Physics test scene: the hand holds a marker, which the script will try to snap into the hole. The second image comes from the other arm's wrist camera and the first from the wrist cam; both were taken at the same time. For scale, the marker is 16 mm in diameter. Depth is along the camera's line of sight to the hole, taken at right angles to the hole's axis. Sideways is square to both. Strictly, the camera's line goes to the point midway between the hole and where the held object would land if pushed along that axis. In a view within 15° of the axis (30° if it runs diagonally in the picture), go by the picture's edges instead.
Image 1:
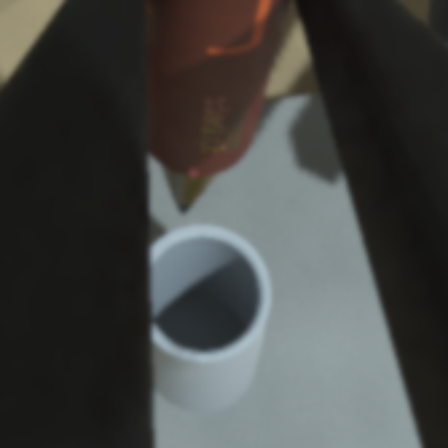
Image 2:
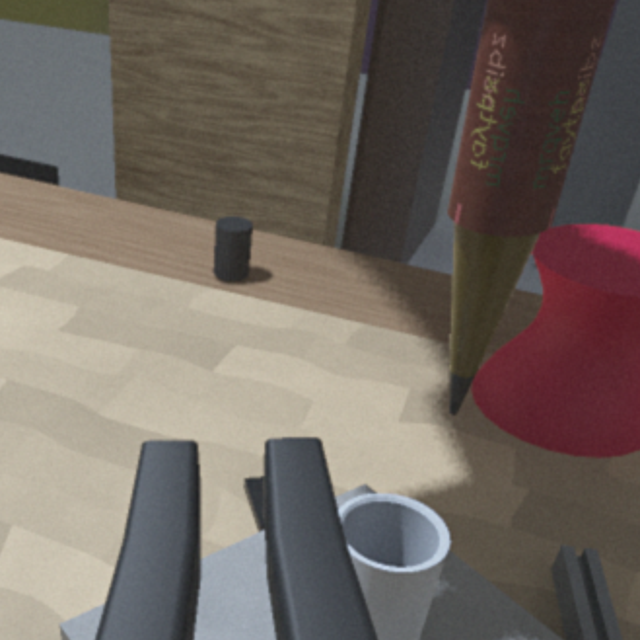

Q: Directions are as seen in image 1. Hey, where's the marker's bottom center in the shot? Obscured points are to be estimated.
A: (183, 209)
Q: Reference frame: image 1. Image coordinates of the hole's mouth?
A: (202, 291)
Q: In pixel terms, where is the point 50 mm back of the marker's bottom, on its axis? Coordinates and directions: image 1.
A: (202, 84)
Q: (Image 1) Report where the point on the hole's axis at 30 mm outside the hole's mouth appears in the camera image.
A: (204, 243)
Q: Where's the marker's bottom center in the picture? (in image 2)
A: (453, 412)
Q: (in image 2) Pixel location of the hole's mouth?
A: (391, 530)
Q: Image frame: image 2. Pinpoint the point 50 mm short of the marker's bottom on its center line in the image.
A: (518, 135)
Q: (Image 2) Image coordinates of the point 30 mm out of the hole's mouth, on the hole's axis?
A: (420, 416)
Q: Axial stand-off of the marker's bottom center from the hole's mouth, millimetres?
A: 33 mm
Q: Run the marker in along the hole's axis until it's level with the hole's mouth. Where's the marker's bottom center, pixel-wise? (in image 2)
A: (416, 539)
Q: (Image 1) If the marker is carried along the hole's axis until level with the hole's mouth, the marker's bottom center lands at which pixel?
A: (184, 266)
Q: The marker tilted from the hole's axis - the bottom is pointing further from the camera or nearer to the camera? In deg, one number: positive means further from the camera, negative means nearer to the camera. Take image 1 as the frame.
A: 0
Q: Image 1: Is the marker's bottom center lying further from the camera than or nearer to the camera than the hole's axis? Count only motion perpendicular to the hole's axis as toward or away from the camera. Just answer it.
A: Further
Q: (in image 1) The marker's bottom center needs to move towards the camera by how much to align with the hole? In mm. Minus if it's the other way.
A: 5
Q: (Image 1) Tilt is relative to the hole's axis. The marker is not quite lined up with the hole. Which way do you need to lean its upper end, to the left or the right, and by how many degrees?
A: To the left, 3°
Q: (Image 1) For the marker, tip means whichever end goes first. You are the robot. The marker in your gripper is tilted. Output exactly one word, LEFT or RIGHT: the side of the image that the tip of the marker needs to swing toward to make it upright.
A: RIGHT
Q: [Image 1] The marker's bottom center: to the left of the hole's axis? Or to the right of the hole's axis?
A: Left
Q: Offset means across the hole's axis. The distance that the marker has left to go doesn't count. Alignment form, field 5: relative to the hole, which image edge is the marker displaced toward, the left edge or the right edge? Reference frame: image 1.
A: Left edge
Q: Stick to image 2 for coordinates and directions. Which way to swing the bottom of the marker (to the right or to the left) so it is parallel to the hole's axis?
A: Left
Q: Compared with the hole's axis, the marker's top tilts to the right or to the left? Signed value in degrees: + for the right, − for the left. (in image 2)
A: -2
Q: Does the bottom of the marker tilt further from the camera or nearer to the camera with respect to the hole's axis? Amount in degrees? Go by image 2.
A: Further, 2°
